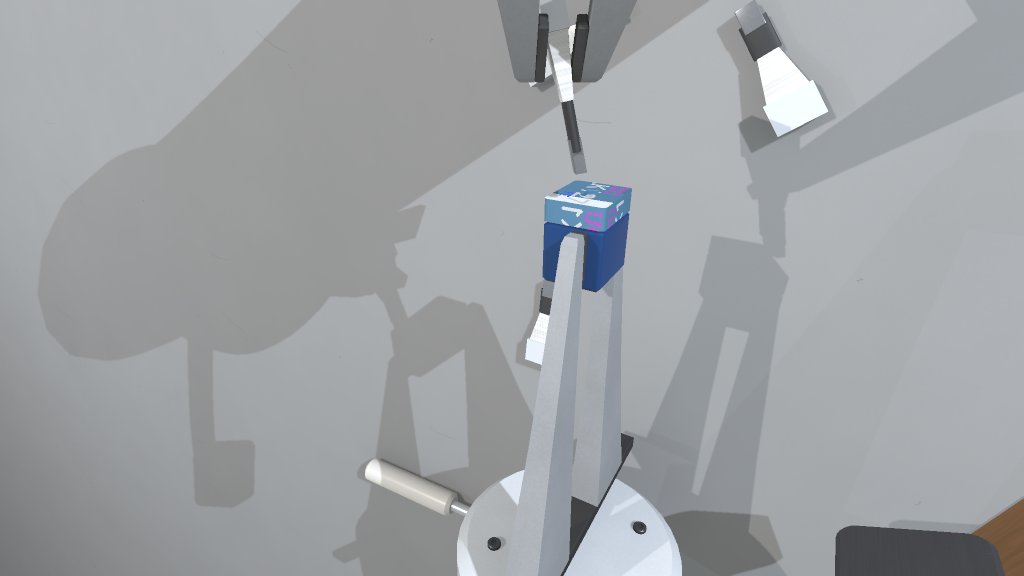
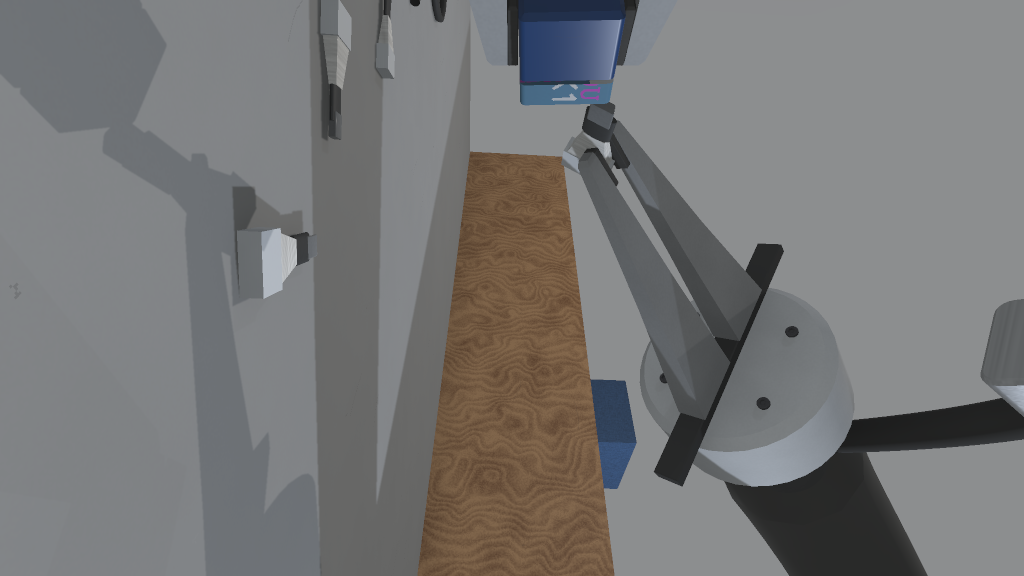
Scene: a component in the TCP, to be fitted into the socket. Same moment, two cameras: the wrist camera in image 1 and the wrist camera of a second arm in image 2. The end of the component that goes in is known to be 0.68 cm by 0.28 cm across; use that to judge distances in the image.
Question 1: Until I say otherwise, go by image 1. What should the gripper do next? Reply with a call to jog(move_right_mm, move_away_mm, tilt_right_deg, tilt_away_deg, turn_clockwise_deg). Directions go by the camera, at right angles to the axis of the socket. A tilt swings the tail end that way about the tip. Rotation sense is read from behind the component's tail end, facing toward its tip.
jog(2.8, 10.6, 14, -6, 30)
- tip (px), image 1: (579, 172)
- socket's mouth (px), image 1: (589, 193)
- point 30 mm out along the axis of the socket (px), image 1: (598, 73)
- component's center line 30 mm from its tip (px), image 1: (556, 42)
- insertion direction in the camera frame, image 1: [0.00, 0.90, 0.44]
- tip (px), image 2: (604, 104)
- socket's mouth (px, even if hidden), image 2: (563, 77)
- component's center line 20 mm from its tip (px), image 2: (594, 139)
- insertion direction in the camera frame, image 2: [-0.03, -0.41, -0.91]
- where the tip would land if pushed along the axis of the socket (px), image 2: (608, 80)
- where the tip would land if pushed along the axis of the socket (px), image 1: (577, 204)
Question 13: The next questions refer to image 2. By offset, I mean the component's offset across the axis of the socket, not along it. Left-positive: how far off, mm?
-11 mm
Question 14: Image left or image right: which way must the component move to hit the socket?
Image left
